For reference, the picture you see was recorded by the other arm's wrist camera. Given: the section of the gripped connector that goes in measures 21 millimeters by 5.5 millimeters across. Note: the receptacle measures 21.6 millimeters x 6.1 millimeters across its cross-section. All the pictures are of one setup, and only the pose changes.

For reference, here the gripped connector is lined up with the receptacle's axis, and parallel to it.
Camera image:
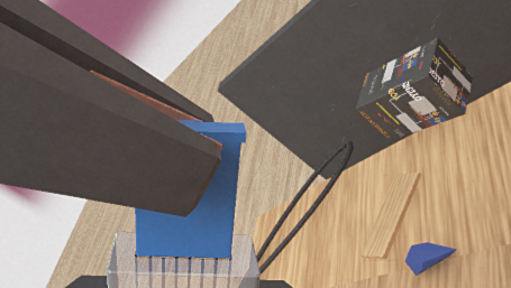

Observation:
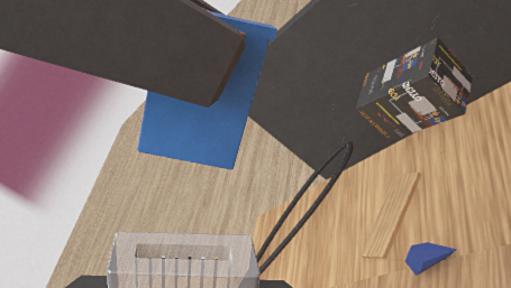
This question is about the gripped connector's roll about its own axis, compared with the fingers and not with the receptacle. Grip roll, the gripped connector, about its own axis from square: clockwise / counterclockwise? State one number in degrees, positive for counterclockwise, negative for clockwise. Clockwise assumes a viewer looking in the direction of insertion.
0

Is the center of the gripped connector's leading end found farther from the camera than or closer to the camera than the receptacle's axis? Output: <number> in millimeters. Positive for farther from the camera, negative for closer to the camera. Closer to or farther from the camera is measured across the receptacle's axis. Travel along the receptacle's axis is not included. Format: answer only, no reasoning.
+7.2

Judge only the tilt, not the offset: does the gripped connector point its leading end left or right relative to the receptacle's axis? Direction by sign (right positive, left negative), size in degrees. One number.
-10

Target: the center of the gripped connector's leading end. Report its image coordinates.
(185, 157)

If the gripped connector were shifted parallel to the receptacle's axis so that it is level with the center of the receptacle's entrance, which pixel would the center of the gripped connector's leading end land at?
(183, 235)

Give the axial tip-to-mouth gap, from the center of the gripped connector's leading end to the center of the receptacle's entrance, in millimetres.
19.9

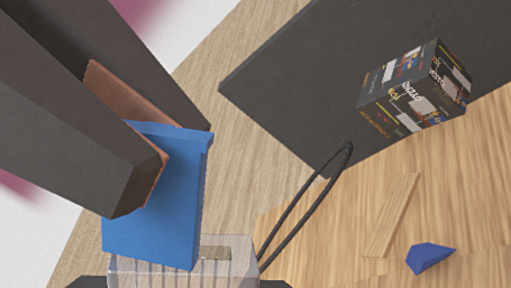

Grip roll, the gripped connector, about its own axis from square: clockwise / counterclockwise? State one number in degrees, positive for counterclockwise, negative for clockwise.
+14

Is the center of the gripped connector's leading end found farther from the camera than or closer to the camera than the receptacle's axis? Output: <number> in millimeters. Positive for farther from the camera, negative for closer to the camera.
-2.5

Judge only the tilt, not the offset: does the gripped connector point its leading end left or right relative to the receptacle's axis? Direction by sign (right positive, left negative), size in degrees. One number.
-2

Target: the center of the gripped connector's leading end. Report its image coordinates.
(149, 255)

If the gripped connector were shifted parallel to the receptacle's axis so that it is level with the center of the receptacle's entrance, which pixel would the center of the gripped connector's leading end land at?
(149, 257)

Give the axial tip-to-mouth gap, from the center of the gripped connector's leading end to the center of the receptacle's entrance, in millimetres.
0.5

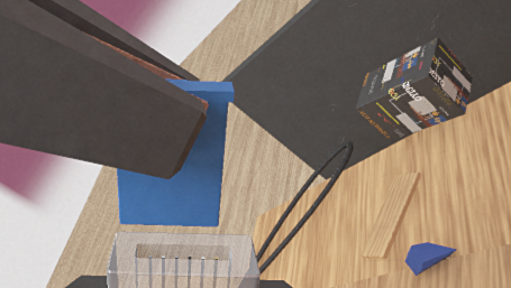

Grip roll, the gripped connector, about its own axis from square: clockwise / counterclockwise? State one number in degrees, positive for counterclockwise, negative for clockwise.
0

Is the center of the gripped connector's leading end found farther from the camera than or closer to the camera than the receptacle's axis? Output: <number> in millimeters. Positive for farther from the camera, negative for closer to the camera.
-0.6

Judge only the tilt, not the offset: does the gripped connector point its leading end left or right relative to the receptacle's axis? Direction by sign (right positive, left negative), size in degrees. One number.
0

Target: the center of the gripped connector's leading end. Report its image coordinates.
(169, 219)

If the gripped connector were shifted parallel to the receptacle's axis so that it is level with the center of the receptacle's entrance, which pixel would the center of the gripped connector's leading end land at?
(168, 252)

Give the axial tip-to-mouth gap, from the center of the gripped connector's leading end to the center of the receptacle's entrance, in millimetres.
8.6

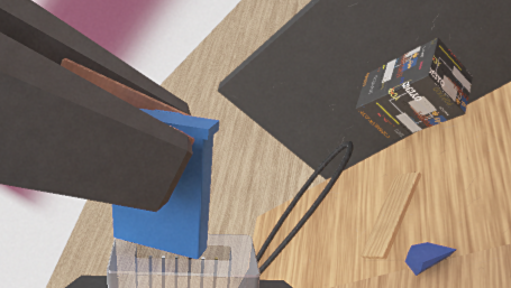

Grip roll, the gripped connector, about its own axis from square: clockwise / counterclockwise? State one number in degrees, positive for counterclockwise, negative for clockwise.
-23

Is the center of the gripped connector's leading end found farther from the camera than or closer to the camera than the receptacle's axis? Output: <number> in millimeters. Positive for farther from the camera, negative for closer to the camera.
+0.3

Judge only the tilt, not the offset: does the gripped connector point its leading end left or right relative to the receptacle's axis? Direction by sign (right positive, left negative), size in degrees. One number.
0

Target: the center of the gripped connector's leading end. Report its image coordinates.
(159, 243)

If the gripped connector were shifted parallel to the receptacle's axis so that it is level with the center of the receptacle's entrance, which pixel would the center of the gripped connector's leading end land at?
(159, 250)

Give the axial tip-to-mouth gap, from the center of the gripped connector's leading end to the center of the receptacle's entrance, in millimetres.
2.0

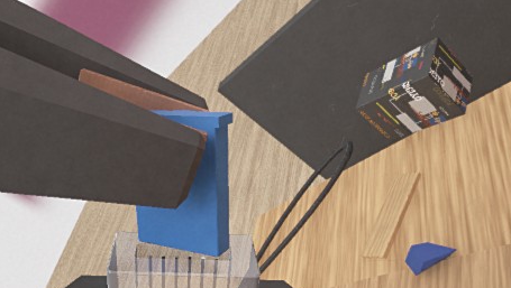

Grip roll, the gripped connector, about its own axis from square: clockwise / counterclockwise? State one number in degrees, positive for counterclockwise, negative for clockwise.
-27

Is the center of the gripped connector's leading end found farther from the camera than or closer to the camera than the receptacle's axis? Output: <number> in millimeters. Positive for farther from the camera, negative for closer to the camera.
-0.1

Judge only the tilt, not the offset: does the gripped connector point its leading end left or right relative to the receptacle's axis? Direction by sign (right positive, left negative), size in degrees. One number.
+4

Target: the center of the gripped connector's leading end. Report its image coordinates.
(182, 245)

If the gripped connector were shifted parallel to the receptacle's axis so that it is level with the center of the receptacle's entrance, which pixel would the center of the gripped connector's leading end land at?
(182, 251)

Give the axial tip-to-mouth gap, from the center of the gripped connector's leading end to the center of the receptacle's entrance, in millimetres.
1.8

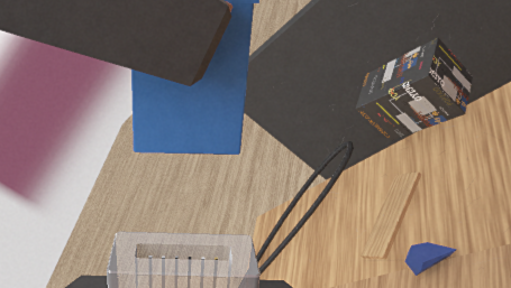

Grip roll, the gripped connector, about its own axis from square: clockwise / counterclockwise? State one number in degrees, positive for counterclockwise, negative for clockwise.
0

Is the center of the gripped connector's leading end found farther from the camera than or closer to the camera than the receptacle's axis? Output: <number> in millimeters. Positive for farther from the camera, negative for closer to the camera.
0.0

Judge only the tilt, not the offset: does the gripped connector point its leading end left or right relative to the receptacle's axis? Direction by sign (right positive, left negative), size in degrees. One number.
0

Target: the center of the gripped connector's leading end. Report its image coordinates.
(186, 149)

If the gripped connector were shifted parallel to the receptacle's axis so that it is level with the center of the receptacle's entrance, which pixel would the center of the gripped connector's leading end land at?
(183, 251)

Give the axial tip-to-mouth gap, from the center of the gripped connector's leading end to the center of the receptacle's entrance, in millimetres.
24.5
